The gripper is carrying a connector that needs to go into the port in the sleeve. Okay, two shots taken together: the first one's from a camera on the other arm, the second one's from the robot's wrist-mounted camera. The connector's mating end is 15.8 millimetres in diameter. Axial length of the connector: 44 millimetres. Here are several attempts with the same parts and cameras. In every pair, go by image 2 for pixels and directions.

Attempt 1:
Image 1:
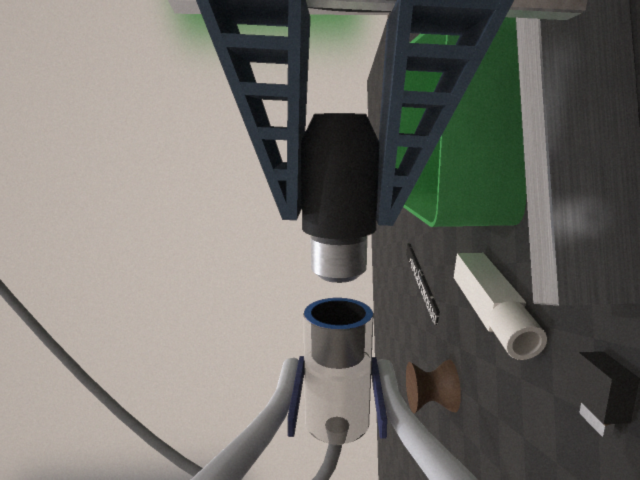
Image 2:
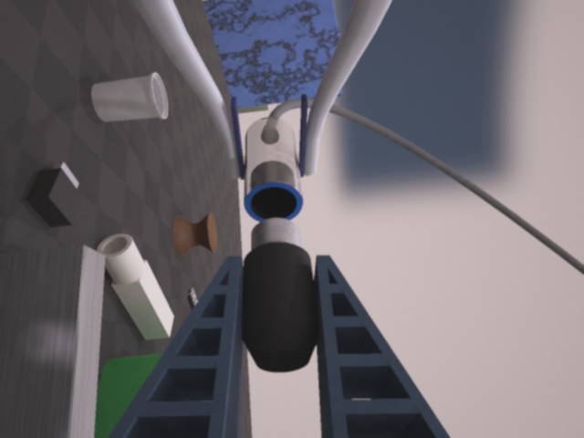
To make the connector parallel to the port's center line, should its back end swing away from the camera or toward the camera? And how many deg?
0 deg

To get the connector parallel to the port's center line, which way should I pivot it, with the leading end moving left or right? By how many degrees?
0 deg

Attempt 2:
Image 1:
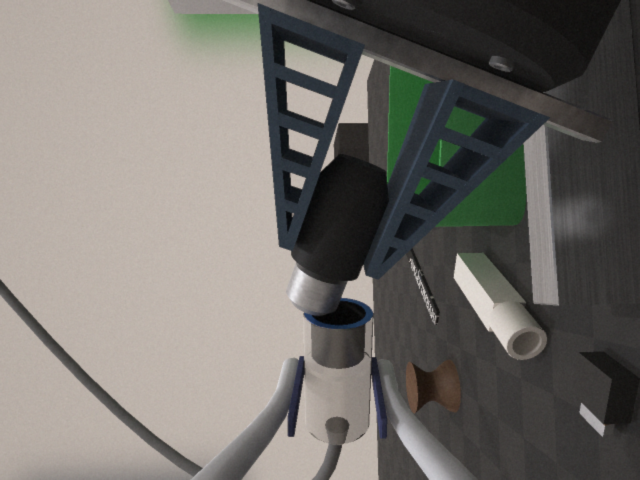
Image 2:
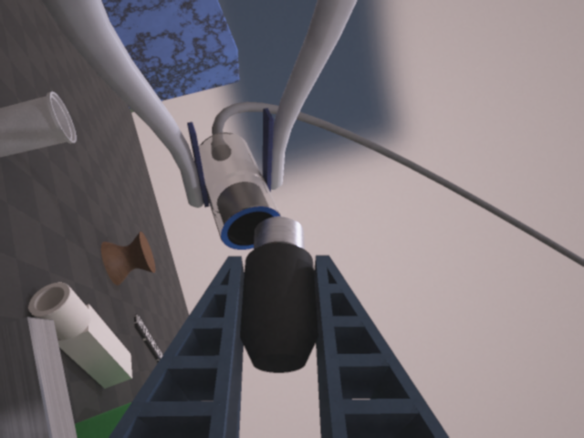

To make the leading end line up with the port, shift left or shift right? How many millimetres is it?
left, 8 mm

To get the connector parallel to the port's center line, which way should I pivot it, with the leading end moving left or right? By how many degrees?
left, 19 deg

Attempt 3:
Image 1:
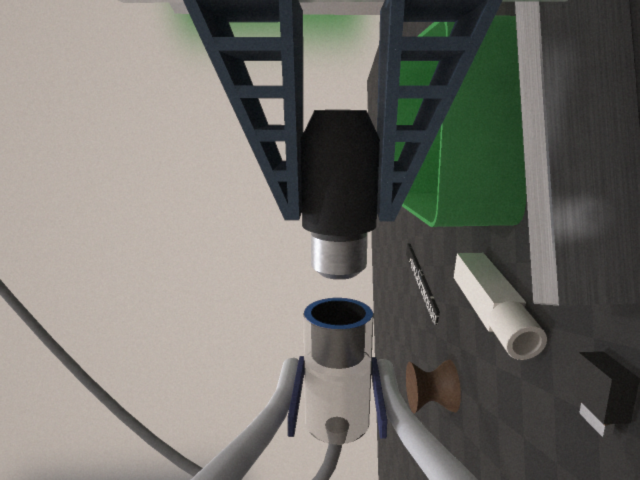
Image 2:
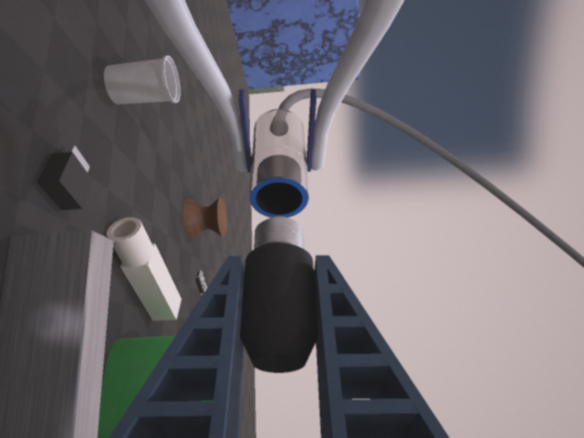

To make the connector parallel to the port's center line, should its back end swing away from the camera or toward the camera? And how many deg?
0 deg

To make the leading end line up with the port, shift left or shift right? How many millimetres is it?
0 mm

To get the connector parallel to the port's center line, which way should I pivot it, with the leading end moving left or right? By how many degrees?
0 deg

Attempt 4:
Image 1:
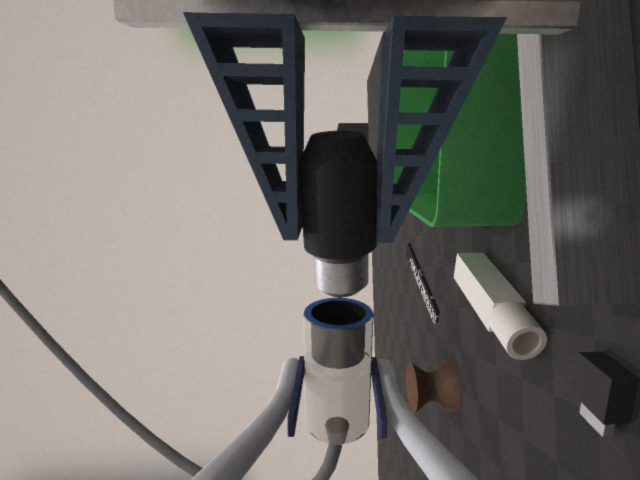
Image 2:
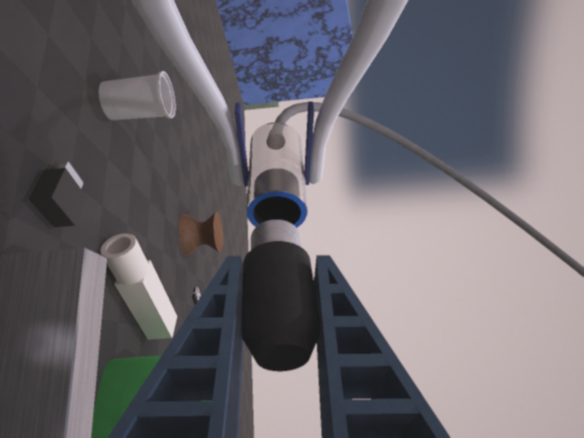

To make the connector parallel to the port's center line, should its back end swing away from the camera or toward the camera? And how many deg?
away, 5 deg

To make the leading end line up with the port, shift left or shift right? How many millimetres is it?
right, 1 mm

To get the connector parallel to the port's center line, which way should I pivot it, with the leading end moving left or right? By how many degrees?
right, 2 deg

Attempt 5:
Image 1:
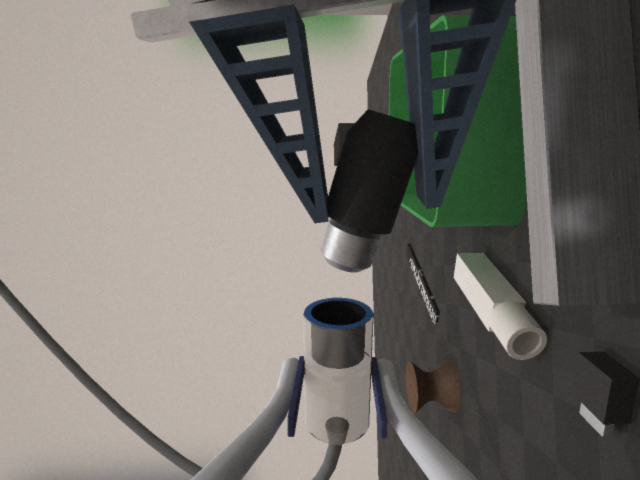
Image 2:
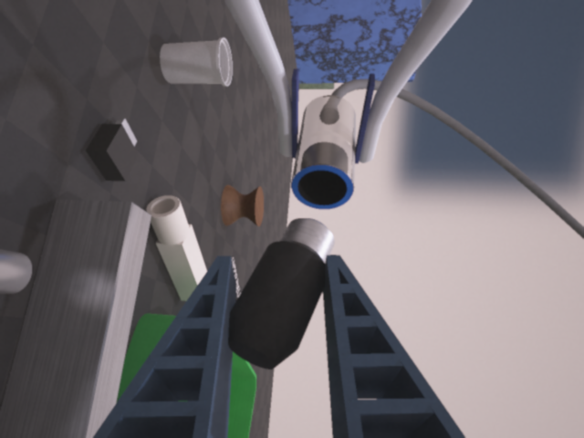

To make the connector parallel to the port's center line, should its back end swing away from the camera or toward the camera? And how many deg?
toward, 1 deg

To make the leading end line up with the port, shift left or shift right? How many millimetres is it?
right, 1 mm

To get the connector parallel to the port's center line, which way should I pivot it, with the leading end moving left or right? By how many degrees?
left, 16 deg
